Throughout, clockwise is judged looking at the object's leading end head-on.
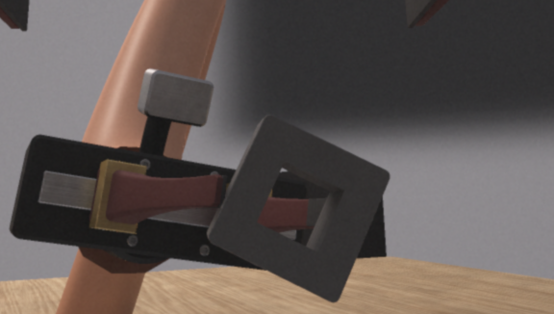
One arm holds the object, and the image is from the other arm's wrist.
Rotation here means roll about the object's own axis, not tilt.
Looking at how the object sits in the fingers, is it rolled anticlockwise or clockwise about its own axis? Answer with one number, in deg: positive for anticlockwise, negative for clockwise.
-17
